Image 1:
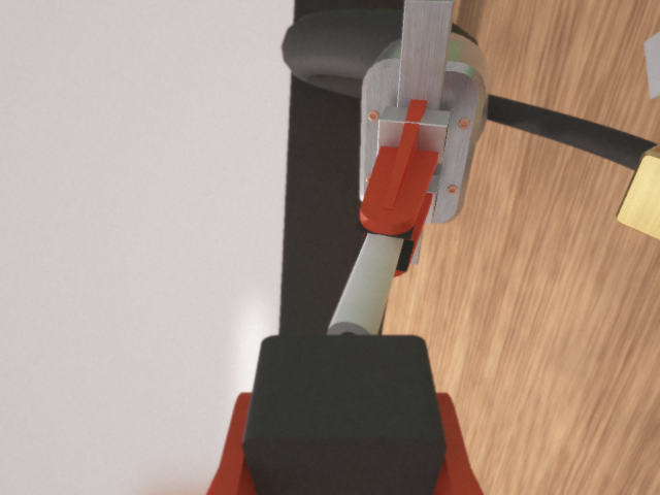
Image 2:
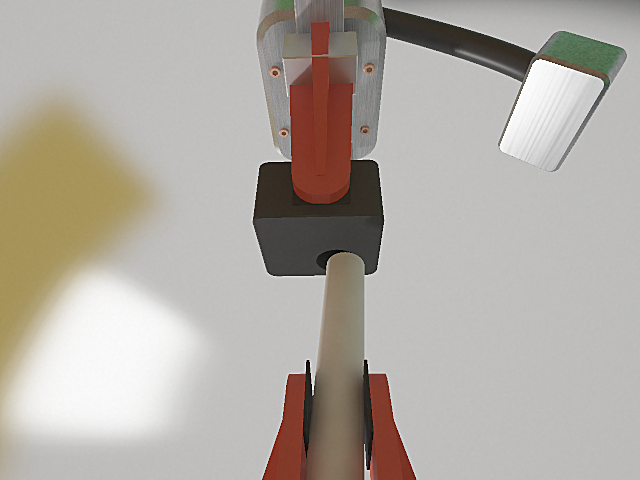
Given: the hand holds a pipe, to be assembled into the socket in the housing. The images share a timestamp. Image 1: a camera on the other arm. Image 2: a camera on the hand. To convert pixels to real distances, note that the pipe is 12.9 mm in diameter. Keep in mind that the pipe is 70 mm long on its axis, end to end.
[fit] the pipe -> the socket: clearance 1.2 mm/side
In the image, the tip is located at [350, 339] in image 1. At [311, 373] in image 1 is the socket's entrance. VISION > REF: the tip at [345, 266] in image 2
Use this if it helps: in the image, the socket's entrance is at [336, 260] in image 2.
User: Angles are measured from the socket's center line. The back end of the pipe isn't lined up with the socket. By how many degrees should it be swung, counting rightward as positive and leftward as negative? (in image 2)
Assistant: +4°
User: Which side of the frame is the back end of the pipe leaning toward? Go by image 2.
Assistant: Left
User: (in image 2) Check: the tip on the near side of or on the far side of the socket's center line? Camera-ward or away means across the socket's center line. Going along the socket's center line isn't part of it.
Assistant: Near side
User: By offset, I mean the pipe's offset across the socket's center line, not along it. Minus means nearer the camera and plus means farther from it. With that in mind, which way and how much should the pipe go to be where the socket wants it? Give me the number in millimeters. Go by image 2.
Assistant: +10 mm
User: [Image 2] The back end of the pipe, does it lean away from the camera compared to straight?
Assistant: No
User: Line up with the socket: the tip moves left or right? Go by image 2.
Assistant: Left
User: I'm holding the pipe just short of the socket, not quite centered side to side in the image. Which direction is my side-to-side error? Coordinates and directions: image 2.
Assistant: Rightward.
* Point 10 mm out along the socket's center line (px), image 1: [313, 342]
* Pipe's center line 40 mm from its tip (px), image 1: [379, 255]
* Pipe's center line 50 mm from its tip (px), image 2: [338, 405]
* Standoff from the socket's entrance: 8 mm
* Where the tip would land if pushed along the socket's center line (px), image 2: [344, 245]
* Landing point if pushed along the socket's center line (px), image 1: [351, 366]
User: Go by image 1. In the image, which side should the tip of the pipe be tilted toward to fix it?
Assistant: Right
